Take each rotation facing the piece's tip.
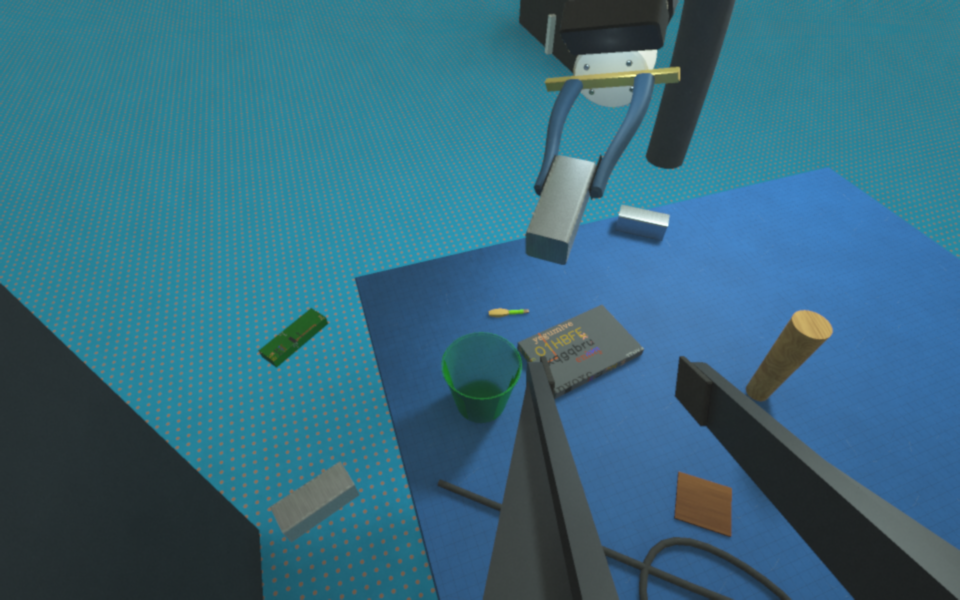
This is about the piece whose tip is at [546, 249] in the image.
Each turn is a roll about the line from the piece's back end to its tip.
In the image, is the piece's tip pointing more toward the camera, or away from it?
Toward

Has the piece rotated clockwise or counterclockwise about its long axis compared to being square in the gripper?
Clockwise

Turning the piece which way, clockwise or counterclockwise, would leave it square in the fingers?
Counterclockwise
